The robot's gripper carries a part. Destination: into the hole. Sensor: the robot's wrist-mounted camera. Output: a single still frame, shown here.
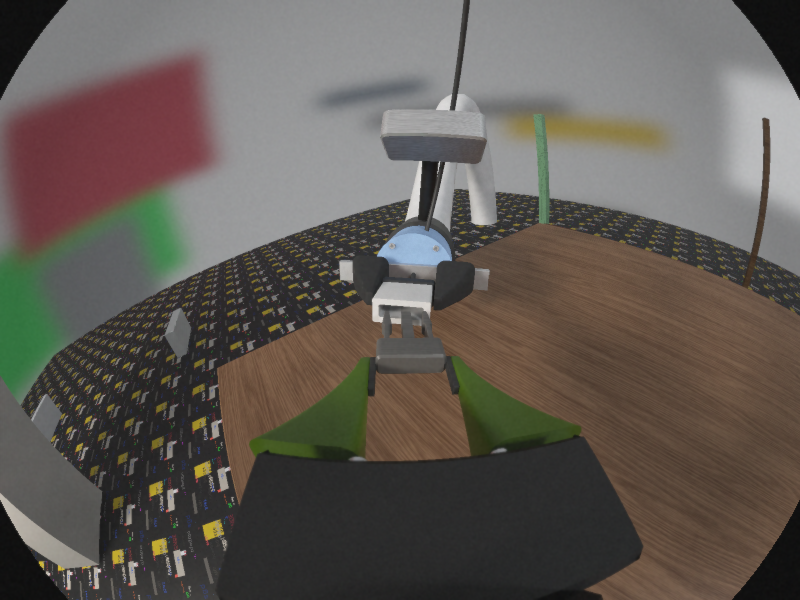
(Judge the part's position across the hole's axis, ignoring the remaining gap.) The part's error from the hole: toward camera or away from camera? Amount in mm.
Toward camera, 2 mm.
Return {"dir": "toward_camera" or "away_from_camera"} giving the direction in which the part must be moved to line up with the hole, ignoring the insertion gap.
{"dir": "away_from_camera"}
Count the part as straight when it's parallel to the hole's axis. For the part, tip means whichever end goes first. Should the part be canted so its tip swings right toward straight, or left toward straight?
Right
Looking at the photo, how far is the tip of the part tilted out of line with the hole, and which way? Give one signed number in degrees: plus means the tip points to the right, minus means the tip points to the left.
-11°
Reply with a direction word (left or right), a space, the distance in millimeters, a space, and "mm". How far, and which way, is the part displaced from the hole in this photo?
right 3 mm
